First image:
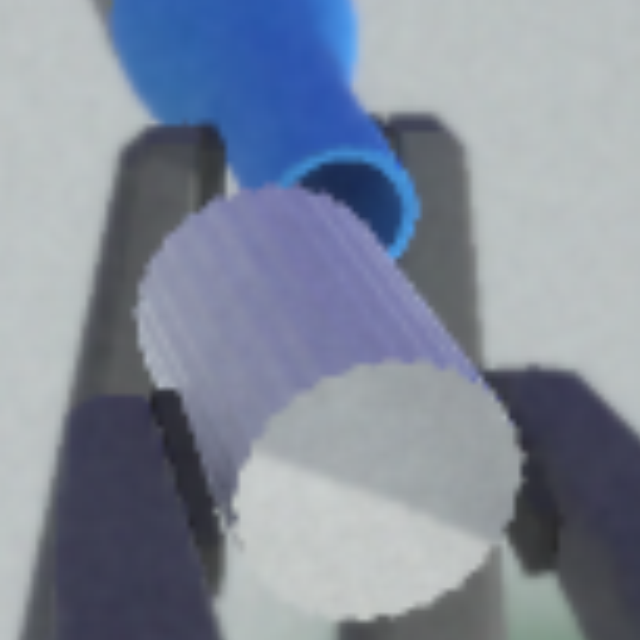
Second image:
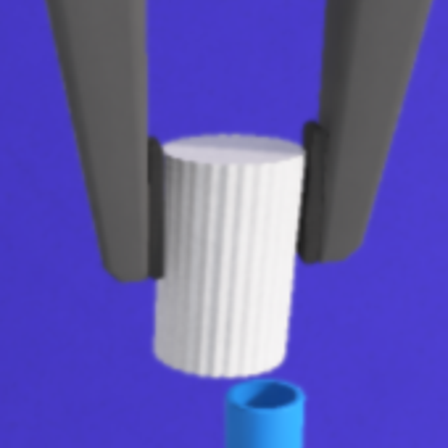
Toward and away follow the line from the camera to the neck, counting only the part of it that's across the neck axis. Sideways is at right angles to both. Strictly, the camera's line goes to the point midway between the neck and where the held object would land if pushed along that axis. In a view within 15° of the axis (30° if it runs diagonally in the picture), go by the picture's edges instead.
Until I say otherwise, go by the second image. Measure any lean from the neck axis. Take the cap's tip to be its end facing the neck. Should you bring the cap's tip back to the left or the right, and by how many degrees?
The right, 3°
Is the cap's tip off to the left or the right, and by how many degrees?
The left, 3°
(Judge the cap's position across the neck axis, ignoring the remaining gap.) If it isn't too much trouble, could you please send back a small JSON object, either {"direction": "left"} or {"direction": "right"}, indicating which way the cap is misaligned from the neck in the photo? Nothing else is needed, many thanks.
{"direction": "left"}
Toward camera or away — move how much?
3.6 mm away from the camera.
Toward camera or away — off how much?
3.6 mm toward the camera.
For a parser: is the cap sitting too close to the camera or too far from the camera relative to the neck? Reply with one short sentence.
It is too close to the camera.
